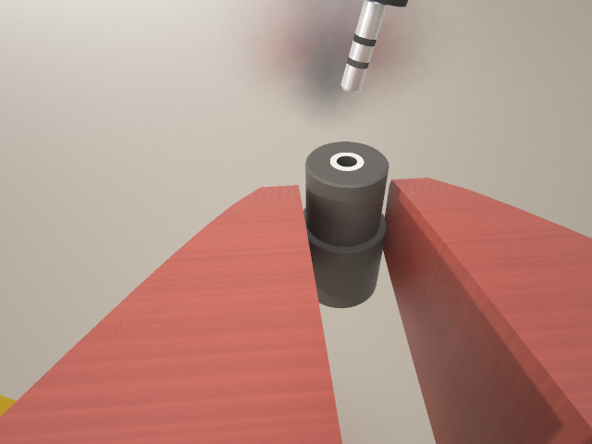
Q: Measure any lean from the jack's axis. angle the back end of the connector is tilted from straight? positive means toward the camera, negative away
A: -4°

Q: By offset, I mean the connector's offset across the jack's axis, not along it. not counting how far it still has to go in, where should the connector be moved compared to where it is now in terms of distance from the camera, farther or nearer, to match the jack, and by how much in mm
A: nearer, 2 mm

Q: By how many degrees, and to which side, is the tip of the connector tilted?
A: 13° to the left
